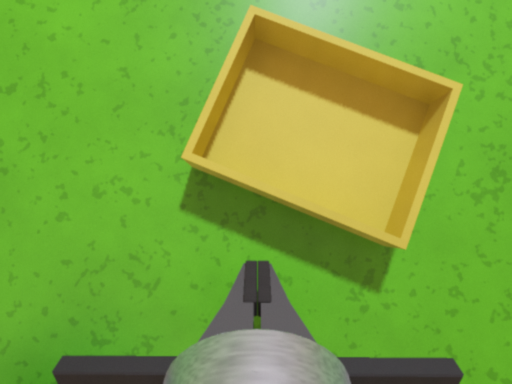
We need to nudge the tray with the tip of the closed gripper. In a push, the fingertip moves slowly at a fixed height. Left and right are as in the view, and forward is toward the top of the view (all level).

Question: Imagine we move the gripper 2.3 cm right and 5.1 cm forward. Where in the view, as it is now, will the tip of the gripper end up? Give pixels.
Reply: [301, 168]

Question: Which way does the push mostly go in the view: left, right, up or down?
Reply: up

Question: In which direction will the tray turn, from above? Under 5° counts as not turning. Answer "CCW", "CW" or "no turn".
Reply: no turn

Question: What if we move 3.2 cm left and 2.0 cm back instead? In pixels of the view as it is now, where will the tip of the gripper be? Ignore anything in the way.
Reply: [192, 308]

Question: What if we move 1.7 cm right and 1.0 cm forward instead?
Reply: [290, 248]
